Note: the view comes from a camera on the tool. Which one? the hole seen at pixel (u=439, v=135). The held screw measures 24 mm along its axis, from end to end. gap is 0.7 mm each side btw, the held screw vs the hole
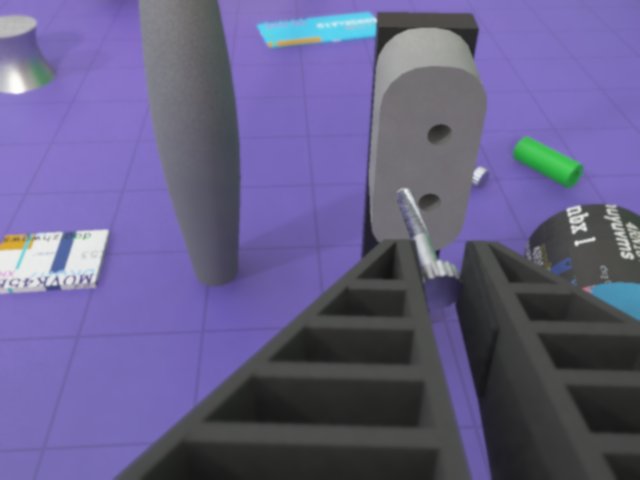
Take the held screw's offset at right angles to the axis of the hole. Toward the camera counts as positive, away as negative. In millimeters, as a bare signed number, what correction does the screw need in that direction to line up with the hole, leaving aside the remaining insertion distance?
3.5
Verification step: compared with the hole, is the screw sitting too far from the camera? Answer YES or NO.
YES
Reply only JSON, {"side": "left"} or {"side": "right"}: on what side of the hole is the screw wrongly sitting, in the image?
{"side": "left"}
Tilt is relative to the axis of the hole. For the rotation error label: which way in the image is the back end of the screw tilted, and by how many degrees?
Right, 8°
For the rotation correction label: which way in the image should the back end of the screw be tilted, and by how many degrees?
Left, 8°
